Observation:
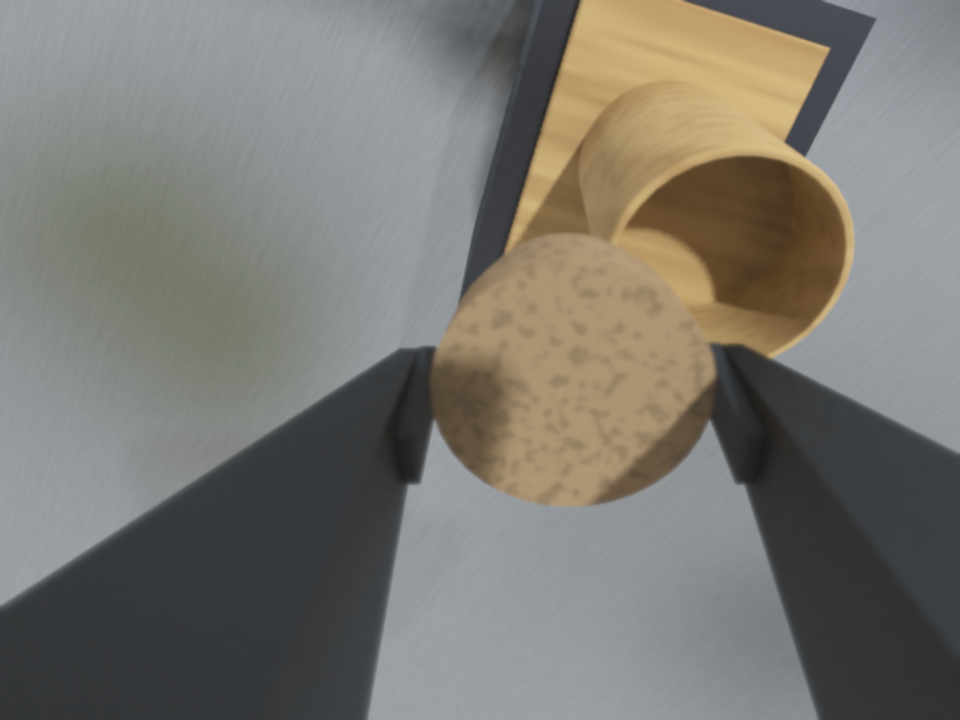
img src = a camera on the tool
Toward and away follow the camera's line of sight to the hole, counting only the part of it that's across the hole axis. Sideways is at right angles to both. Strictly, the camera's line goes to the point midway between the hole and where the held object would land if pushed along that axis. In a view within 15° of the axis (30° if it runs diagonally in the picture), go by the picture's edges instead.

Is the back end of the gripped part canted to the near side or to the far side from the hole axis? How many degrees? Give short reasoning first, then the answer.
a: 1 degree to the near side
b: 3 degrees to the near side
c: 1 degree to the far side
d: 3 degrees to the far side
Leading end at (563, 321)
20 mm back along its center line: (569, 388)
If it were straight, that would be at (570, 394)
The difference has a component of 5.8 px to the near side
At about 6.66 px/mm, that's 5.8 / 6.66 = 0.9 mm
Its back end leans asin(0.9 / 20) = 3° that way, so its leading end points to the far side
So: b
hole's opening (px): (726, 270)
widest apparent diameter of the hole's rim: 243 px
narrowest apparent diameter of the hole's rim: 201 px
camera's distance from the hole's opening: 10.6 cm
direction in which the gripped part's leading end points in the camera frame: [0.06, -0.48, 0.88]
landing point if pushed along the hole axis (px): (563, 314)
